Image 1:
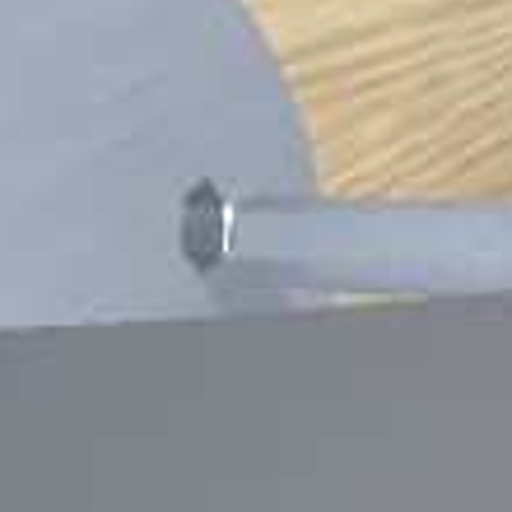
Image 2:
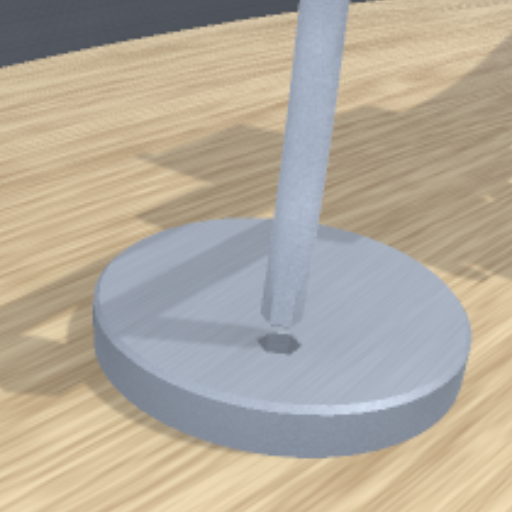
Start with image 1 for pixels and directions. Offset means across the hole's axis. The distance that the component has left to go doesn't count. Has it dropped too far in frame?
Yes

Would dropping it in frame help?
No
